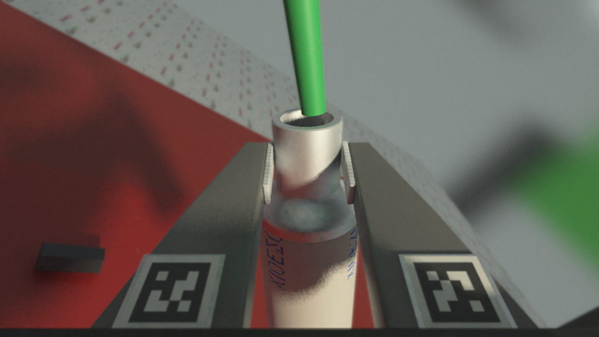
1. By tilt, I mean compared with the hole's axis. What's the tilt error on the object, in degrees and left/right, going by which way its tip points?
6° right
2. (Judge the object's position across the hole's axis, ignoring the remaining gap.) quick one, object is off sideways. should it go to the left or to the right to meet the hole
to the left
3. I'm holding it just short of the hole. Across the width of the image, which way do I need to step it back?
To the left.
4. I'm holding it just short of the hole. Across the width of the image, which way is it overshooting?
To the right.
